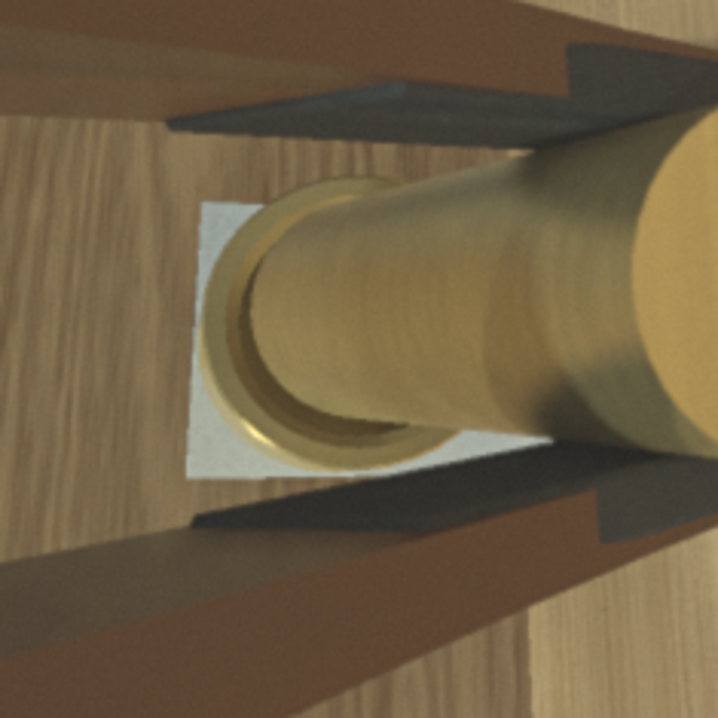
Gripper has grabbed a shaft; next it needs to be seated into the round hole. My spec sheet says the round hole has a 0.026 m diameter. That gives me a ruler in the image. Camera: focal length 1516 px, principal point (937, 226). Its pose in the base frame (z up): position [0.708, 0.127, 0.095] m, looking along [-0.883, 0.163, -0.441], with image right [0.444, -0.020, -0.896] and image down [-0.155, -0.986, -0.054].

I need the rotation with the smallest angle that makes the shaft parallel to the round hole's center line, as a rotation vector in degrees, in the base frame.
[0, -12, 4]

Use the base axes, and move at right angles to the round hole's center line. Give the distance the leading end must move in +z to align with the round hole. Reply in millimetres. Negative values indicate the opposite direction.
-1.1

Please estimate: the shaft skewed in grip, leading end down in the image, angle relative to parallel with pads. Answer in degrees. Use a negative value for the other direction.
0

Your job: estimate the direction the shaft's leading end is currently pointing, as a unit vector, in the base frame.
[-0.98, 0.08, 0.20]

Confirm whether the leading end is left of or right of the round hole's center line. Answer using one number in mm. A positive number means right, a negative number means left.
-1.1

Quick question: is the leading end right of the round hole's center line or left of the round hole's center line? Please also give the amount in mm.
1.1 mm left

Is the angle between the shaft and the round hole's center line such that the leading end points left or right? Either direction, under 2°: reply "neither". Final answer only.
Left

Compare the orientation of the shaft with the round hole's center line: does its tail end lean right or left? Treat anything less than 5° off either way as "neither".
Right

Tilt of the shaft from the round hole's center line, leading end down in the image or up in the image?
Up

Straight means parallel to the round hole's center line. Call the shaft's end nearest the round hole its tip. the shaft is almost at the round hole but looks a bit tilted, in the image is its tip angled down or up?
its tip is angled up.
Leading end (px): (367, 308)
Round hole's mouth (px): (365, 320)
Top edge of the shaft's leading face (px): (377, 200)
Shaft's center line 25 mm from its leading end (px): (453, 301)
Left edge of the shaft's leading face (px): (251, 301)
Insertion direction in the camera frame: [-0.44, 0.15, 0.88]
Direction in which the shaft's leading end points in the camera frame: [-0.61, 0.07, 0.79]
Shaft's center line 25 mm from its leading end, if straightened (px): (398, 278)
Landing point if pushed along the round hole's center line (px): (354, 320)
